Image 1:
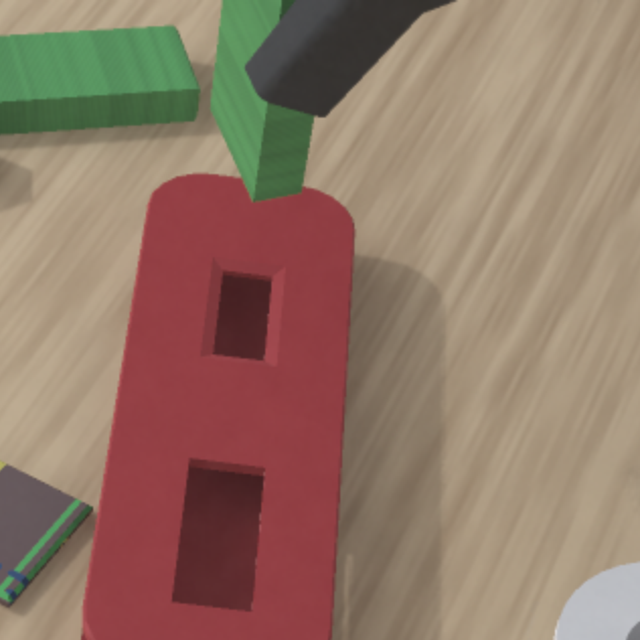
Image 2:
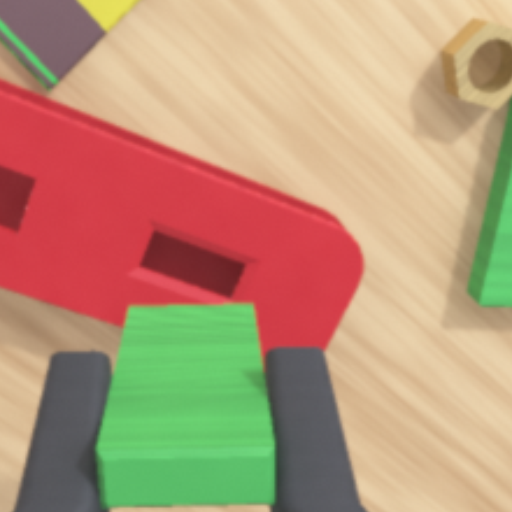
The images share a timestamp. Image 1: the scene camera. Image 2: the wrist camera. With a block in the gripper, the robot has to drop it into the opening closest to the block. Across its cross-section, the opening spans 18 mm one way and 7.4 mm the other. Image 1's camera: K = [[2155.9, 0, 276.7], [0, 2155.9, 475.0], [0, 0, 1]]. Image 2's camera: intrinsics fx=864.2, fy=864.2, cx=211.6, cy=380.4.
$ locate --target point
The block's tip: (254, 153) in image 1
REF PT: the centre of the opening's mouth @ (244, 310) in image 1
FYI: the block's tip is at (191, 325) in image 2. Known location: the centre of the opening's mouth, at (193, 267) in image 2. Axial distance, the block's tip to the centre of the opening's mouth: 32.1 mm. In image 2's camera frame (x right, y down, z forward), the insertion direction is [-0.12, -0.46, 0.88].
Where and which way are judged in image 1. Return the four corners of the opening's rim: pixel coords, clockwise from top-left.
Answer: (223, 266), (273, 272), (265, 356), (213, 350)
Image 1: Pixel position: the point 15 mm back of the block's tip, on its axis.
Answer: (266, 70)
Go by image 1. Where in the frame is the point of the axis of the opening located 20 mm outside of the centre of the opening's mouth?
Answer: (259, 203)
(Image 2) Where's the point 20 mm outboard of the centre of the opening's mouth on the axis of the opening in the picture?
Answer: (207, 312)
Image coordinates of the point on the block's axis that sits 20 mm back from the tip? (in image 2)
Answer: (189, 385)
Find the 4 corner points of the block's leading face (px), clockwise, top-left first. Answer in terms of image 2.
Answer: (134, 308), (248, 306), (248, 341), (136, 344)
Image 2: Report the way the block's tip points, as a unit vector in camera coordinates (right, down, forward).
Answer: [-0.01, -0.42, 0.91]
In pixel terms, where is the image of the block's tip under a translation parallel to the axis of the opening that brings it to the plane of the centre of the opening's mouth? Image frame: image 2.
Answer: (172, 250)
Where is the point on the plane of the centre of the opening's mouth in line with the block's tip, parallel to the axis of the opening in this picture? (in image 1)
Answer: (230, 331)
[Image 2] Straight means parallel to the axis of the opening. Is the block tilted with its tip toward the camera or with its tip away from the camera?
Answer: It's tilted 4° with its tip away from the camera.
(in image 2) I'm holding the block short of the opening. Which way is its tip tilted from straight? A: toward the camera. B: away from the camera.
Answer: B
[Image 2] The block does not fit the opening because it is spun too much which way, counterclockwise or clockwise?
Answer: counterclockwise
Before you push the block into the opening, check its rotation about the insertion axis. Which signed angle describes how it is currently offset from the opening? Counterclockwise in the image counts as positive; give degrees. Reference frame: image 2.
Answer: +24°
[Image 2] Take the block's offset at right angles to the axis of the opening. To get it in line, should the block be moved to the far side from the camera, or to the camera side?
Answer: To the far side from the camera, 4 mm.
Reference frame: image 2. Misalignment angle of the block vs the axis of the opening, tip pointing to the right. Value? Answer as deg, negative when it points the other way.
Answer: 6
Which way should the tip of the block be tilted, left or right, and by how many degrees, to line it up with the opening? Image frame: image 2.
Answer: Left, 6 degrees
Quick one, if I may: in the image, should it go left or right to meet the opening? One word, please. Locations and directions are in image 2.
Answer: right
